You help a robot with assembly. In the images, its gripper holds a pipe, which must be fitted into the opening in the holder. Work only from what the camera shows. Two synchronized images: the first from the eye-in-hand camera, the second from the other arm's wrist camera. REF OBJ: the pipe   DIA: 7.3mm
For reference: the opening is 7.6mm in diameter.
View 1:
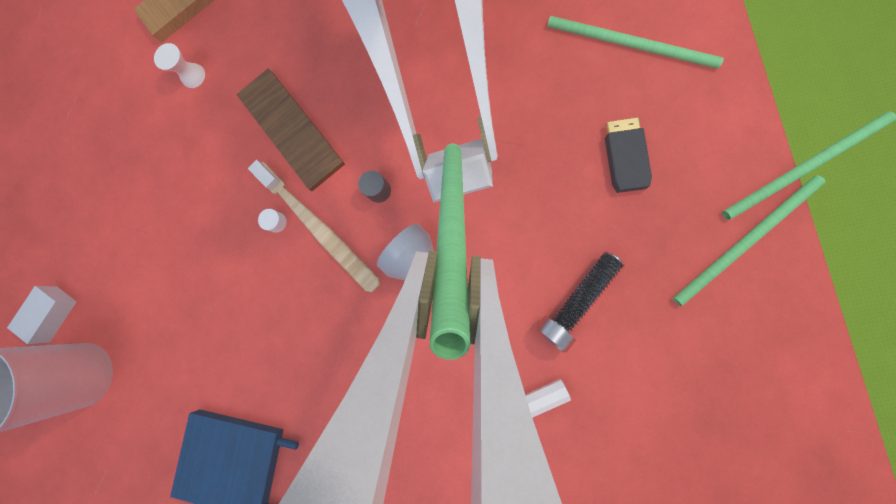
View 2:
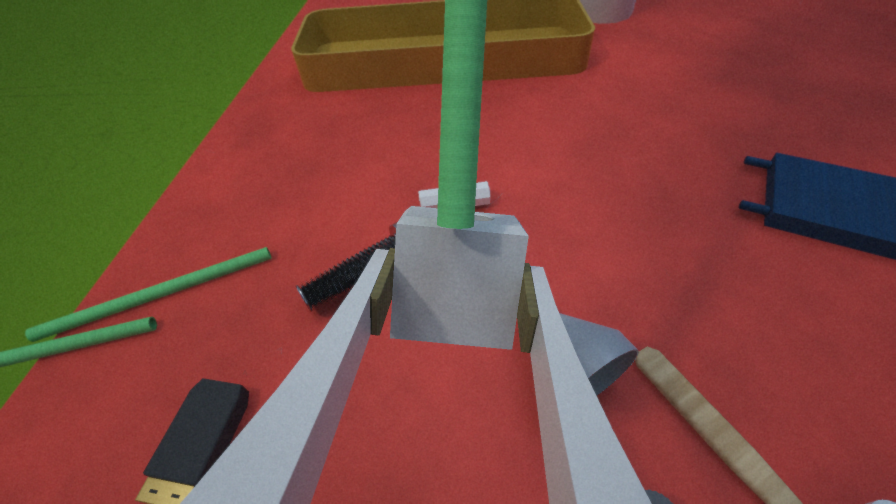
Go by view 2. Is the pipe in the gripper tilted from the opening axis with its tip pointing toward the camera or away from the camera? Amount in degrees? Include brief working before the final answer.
If it were straight, the pipe would be seen about 78° from end-on
It's seen about 79° from end-on
Its tail end leans 79 - 78 = 1° away from the camera, so its tip points toward the camera
Answer: Toward, 1°

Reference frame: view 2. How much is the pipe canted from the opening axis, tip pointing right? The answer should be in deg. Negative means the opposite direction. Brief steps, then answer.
Tip at (455, 225)
30 mm back along its center line: (463, 60)
If it were straight, that would be at (471, 60)
The difference has a component of 8.1 px left
At about 5.59 px/mm, that's 8.1 / 5.59 = 1.4 mm
Its tail end leans asin(1.4 / 30) = 3° that way, so its tip points right
Answer: 3

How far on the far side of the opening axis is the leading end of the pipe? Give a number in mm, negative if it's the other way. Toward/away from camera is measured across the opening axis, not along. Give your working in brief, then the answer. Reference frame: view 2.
View 2: tip at (455, 225), opening at (476, 216)
View 1: tip at (452, 152), opening at (451, 181)
Let g be the gap along the axis, d the offset away from view 2's camera, and s the offset to the right in view 2
s ≈ -4.2 mm
In view 2 it looks -2.0 mm out along the axis: 0.98 g + 0.19 d = -2.0
In view 1 it looks -12.3 mm out along the axis: 0.34 g + 0.85 d + 0.4 s = -12.3
Solving: g = 0.4 mm, d = -12.7 mm
Answer: -12.7

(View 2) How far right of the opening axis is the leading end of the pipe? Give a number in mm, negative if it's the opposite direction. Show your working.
Tip at (455, 225), opening at (476, 216)
Gap along the axis ≈ 0.3 mm
Pushed straight in, it lands at (455, 226)
Its miss has a component of 19.8 px left
Scale that way ≈ 4.74 px/mm
Offset = 19.8 / 4.74 = 4.2 mm
Answer: -4.2
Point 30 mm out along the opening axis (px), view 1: (446, 208)
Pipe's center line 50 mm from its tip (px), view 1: (452, 196)
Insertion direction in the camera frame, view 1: [0.07, -0.48, 0.87]
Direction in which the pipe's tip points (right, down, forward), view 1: [0.01, -0.49, 0.87]
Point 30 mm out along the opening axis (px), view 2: (492, 74)
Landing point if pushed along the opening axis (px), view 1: (452, 152)
